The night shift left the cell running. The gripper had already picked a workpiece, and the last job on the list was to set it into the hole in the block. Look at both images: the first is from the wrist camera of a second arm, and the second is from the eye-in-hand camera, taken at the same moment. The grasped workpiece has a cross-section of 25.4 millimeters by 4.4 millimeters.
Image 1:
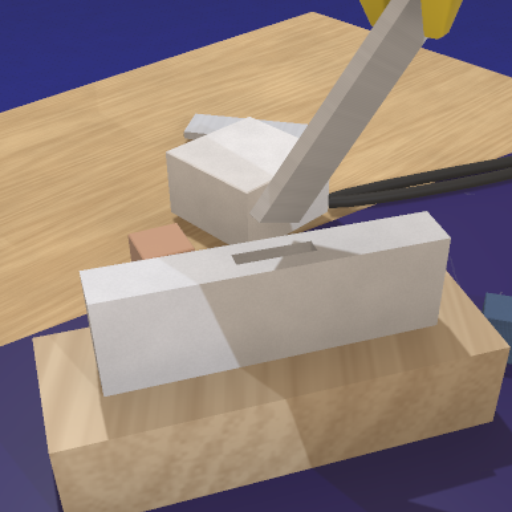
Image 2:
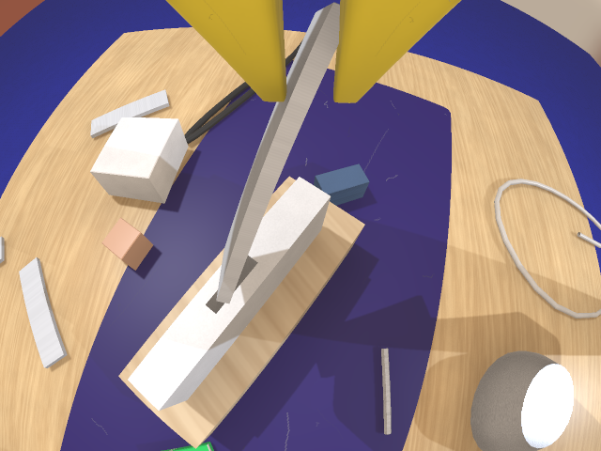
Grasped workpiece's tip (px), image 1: (274, 218)
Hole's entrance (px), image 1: (274, 252)
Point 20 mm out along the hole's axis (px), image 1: (274, 197)
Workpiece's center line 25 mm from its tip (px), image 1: (320, 151)
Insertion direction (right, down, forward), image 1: [-0.02, 0.78, 0.62]
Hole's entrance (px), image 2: (231, 283)
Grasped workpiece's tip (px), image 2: (226, 274)
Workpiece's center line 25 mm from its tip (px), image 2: (244, 220)
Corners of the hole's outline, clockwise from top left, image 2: (247, 254), (258, 262), (216, 314), (205, 304)
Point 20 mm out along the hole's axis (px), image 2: (222, 268)
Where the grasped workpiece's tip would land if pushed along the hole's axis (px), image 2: (231, 283)
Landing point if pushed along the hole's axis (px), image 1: (274, 252)
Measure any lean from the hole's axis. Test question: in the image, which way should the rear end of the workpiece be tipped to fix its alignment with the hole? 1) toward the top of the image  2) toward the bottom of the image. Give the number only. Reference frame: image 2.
2
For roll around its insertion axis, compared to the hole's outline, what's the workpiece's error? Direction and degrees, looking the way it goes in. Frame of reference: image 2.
Counterclockwise 34°
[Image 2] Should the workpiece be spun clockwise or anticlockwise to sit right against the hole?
clockwise
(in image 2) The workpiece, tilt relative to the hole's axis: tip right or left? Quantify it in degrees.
19° left
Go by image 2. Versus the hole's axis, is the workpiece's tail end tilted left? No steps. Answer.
No
